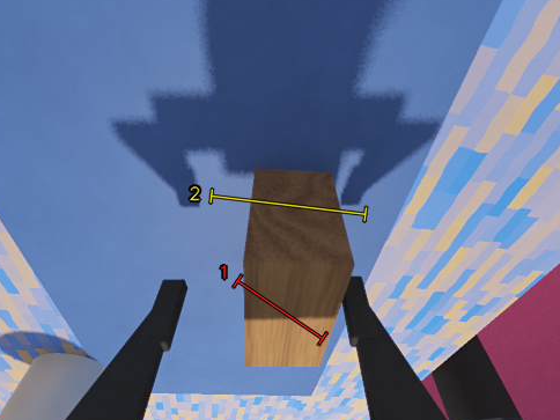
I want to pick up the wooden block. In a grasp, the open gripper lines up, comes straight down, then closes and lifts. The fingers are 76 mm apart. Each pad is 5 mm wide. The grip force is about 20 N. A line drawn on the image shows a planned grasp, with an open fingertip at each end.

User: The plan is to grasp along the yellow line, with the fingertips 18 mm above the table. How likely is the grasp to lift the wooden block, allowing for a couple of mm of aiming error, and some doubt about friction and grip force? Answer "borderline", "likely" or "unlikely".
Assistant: likely
